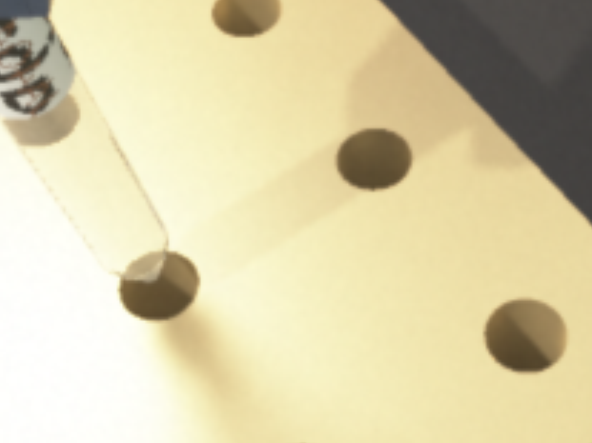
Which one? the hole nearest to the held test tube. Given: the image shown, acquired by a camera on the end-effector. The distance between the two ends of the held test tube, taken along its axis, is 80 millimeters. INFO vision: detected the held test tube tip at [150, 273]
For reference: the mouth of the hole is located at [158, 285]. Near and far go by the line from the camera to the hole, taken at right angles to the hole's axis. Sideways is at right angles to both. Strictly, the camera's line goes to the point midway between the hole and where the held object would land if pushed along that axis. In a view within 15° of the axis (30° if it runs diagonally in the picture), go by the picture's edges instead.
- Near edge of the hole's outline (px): [172, 317]
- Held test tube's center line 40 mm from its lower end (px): [27, 78]
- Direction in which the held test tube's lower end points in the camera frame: [0.06, 0.46, 0.88]
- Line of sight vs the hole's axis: 32.1°
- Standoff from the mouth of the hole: 3.3 mm
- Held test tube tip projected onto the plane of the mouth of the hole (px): [156, 287]
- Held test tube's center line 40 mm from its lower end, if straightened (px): [57, 52]

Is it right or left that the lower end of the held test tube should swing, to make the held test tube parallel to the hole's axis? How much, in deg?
Left, 4.7°

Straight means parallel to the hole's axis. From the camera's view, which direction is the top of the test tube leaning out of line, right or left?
Left

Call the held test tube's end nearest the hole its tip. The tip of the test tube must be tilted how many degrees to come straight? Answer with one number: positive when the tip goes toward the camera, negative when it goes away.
+2.3°
